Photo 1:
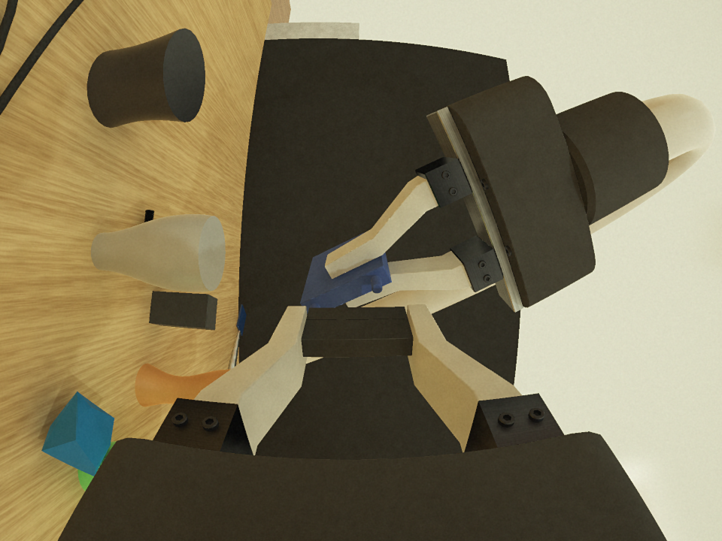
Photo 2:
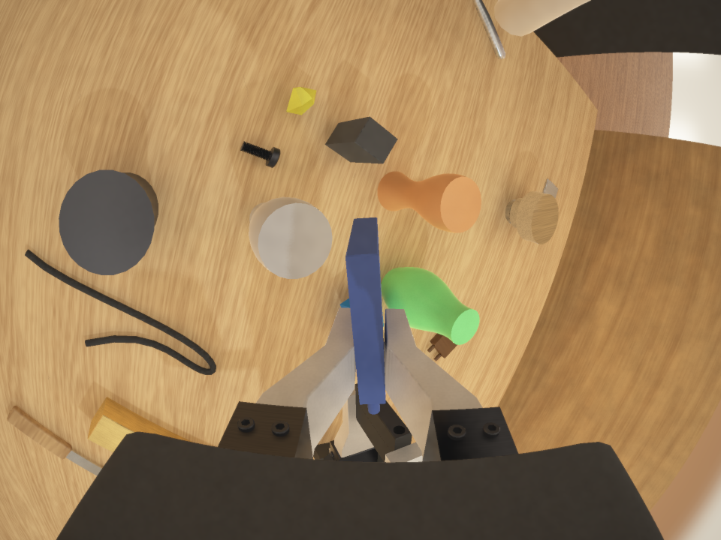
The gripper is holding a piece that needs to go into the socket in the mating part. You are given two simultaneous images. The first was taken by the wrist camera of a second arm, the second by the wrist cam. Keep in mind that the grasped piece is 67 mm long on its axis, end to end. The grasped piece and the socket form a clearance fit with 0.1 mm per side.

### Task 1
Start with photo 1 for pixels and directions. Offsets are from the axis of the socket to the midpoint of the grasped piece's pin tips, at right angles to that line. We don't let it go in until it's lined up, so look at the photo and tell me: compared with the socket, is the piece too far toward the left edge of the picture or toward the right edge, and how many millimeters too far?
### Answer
Toward the left edge, 5.4 mm

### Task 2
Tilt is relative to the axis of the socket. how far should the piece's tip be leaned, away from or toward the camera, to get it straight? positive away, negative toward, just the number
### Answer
-3.6°

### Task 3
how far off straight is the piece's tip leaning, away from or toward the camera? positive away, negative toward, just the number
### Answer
+3.6°

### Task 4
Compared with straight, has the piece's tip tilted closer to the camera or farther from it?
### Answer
Farther from the camera.

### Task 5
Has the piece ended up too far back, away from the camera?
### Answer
No
